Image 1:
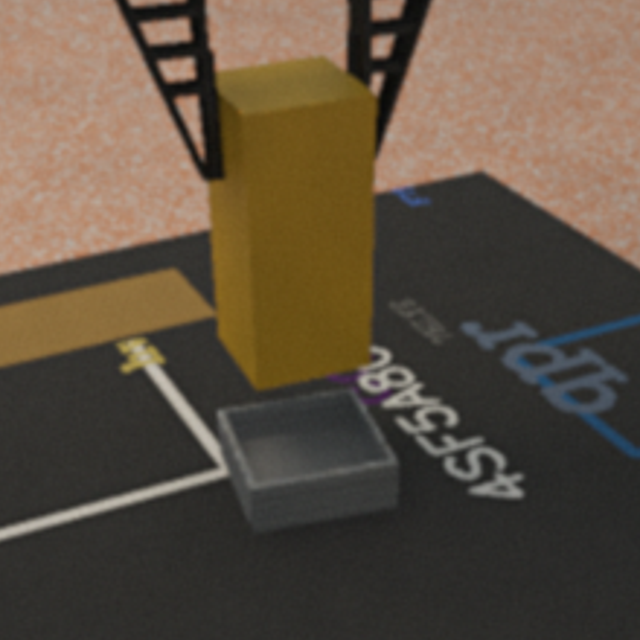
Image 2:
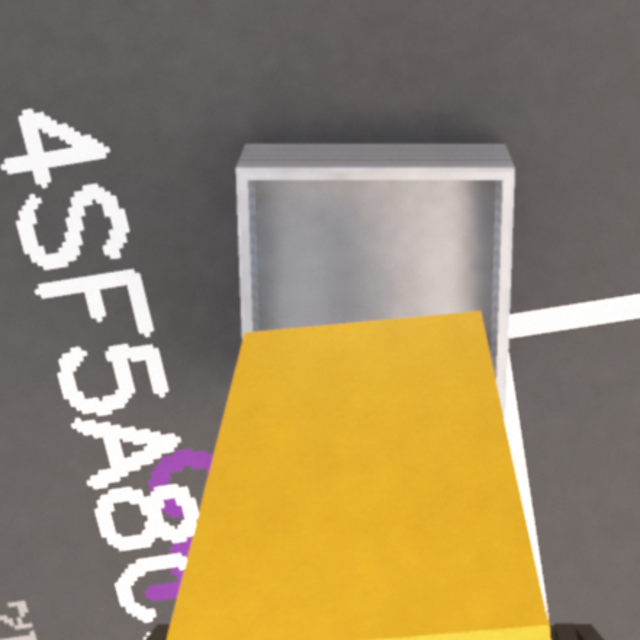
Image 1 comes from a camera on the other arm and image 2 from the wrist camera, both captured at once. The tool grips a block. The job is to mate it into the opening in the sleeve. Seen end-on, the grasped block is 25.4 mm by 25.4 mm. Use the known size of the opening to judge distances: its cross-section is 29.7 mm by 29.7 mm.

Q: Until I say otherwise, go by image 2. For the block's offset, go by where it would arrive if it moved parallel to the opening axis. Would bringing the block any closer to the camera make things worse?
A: No

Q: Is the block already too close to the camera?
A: No

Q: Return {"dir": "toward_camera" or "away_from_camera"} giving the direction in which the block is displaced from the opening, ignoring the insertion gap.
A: {"dir": "away_from_camera"}

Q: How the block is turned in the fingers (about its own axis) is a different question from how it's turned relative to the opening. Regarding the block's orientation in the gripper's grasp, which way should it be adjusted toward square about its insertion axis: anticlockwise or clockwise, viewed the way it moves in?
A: Clockwise

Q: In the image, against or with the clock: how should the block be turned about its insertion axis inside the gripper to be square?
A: with the clock

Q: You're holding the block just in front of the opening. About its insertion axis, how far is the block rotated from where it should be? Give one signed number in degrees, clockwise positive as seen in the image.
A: -5.7°
